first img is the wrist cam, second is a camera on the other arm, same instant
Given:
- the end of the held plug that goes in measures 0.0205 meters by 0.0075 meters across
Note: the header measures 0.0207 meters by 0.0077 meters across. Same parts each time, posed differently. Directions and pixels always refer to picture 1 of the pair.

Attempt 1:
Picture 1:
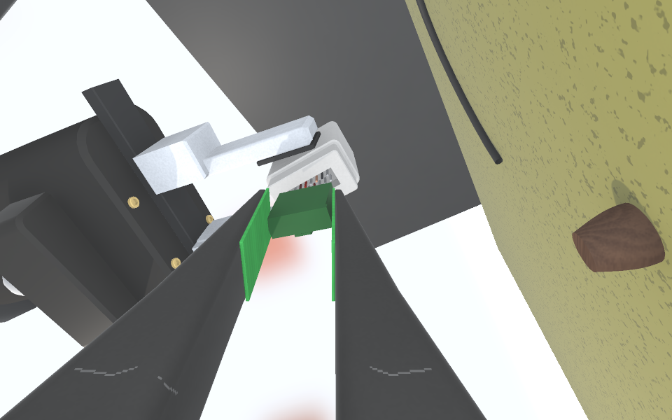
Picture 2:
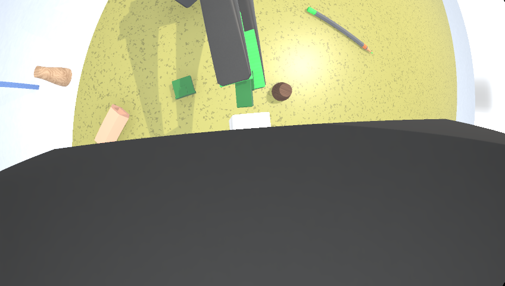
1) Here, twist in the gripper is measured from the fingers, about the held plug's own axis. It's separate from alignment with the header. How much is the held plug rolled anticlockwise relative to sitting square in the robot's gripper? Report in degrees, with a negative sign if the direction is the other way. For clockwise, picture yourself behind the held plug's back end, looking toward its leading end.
+16.3

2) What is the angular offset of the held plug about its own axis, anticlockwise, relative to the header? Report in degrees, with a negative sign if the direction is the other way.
-13.6

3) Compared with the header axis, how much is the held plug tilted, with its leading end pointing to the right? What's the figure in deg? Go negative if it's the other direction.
+7.4

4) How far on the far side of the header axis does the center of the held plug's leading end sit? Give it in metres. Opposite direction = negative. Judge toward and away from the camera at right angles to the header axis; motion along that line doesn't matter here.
+0.001

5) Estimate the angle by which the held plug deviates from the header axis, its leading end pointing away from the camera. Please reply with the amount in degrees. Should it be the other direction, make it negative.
-5.4

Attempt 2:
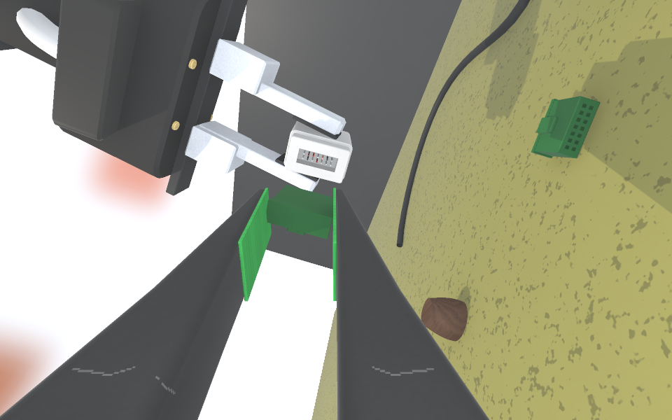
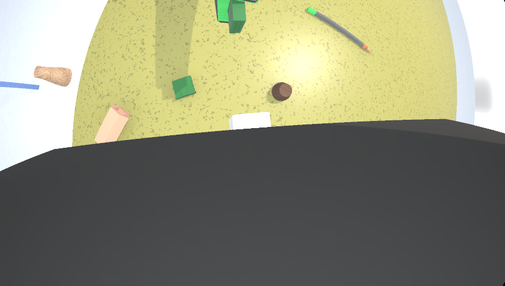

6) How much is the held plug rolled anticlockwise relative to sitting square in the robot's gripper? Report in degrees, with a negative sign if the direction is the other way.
-13.0

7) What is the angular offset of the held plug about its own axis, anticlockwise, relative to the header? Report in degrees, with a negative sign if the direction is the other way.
+2.2

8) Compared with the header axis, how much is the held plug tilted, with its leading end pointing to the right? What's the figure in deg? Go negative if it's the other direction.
+9.6

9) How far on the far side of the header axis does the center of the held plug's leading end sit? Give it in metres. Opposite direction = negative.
0.000

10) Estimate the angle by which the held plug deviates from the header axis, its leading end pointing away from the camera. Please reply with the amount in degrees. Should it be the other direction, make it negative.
+0.5

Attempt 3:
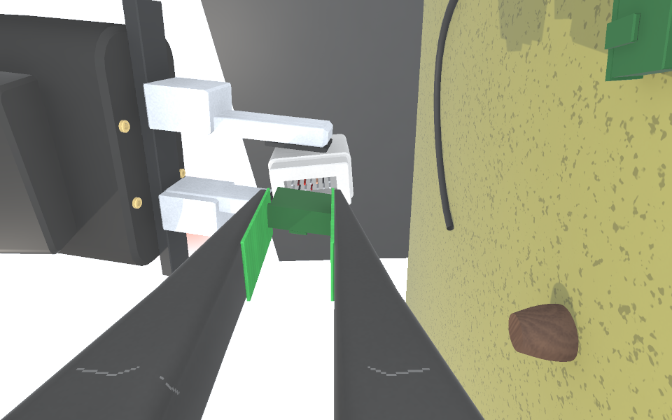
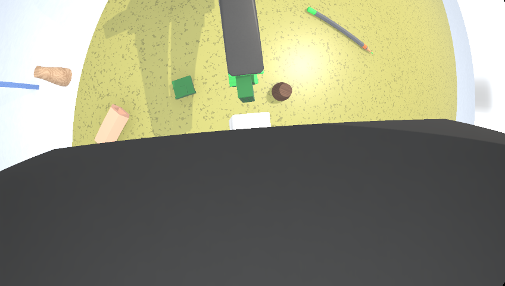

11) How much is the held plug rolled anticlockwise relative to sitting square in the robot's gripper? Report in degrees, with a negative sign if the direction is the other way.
-8.6

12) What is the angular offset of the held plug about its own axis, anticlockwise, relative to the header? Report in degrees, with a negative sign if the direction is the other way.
-13.6

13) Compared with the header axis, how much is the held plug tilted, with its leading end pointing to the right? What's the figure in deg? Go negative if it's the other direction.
+1.9

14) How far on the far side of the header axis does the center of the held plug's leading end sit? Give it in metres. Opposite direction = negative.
+0.002

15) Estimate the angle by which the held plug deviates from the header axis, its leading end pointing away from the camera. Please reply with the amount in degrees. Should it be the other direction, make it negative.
+1.4
